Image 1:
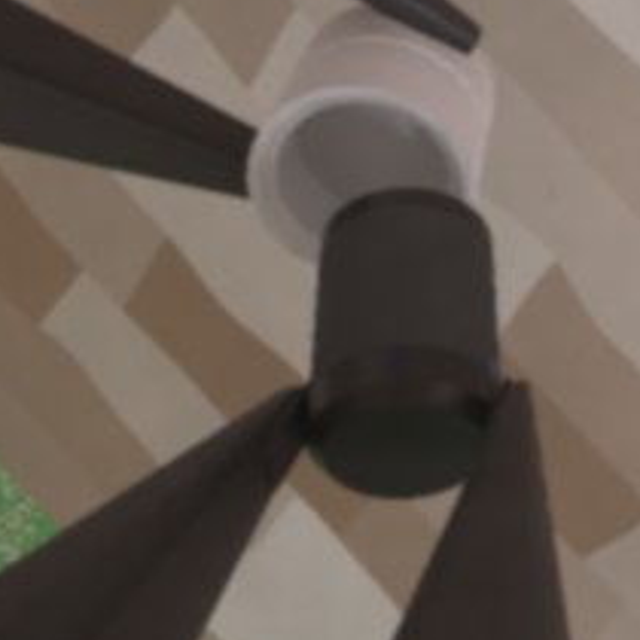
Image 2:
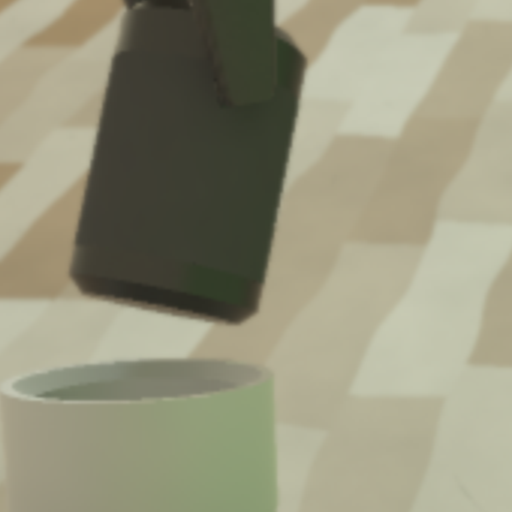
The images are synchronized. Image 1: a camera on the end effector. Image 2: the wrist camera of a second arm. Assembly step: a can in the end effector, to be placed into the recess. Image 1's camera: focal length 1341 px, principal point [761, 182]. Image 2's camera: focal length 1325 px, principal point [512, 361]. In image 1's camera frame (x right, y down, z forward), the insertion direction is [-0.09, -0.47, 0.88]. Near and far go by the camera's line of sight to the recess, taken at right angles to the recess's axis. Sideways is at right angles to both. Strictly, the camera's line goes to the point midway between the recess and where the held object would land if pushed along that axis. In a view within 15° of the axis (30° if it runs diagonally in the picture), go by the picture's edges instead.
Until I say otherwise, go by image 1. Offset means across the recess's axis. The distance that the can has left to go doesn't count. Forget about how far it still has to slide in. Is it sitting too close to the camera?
No
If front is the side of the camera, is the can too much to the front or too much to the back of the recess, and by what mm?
Too much to the back, 1.6 mm.
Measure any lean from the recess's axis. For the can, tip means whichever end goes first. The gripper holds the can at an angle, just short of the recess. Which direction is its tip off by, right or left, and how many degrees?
Left, 11 degrees
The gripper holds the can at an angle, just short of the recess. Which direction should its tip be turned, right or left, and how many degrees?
Right, 11 degrees
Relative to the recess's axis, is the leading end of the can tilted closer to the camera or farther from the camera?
closer
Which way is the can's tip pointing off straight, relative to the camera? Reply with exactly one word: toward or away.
toward
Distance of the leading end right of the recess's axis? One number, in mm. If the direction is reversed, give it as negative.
8.2
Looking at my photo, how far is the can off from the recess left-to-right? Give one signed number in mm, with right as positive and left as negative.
+8.2 mm
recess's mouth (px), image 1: [362, 186]
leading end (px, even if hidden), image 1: [407, 238]
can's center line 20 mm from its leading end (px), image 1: [407, 347]
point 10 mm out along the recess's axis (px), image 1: [349, 221]
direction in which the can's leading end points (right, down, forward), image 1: [-0.18, -0.68, 0.71]
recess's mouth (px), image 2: [139, 378]
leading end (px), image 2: [161, 309]
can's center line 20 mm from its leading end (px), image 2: [192, 154]
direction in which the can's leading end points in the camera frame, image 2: [-0.18, 0.98, -0.06]
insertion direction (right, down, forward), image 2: [0.01, 0.99, 0.16]
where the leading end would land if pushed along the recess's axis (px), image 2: [164, 367]
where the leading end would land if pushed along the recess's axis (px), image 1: [415, 212]
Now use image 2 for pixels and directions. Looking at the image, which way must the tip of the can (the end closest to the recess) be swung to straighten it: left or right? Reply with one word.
right
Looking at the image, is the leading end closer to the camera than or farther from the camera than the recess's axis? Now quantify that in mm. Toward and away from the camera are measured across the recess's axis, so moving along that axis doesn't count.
7.8 mm farther
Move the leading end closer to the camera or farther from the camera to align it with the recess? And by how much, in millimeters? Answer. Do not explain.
7.8 mm closer
